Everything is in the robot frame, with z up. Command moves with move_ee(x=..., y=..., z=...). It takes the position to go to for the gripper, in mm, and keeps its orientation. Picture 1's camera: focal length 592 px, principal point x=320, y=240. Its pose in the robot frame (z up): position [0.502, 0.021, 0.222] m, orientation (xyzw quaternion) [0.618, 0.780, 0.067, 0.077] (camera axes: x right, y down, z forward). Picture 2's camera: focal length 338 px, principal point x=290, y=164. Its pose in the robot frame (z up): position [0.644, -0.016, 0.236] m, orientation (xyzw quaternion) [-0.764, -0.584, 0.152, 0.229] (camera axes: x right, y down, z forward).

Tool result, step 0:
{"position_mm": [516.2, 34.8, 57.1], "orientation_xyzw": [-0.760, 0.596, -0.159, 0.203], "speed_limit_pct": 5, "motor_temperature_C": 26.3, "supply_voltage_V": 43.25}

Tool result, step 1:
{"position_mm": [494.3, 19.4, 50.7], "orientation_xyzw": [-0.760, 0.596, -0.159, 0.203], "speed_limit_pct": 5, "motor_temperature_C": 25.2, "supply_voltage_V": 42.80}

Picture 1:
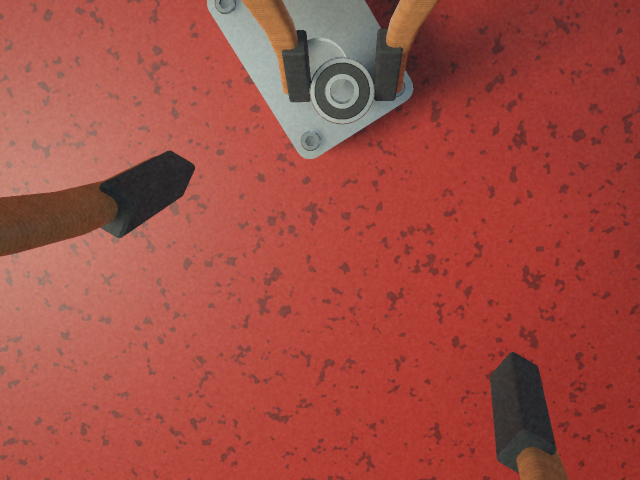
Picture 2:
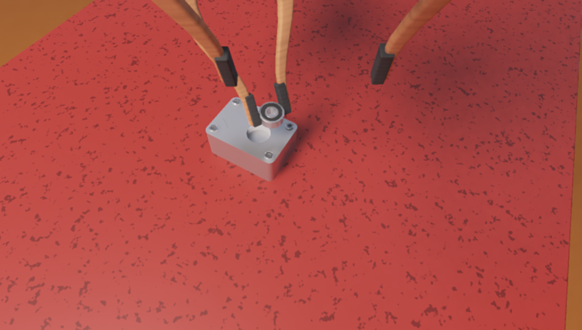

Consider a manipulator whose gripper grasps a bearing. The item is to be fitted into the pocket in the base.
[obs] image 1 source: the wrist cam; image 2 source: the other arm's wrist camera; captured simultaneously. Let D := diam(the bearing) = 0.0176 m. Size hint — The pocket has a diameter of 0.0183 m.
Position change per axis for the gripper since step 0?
[-21.9, -15.4, -6.4]

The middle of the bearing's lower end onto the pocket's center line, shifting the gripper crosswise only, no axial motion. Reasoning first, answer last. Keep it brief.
Now at [494.3, 19.4, 50.7]
Move by [-5.7, -8.9, 0.0]
x: 494.3 - 5.7 = 488.6
y: 19.4 - 8.9 = 10.5
z: 50.7 + 0.0 = 50.7
So: move_ee(x=488.6, y=10.5, z=50.7)

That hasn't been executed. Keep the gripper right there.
move_ee(x=494.3, y=19.4, z=50.7)
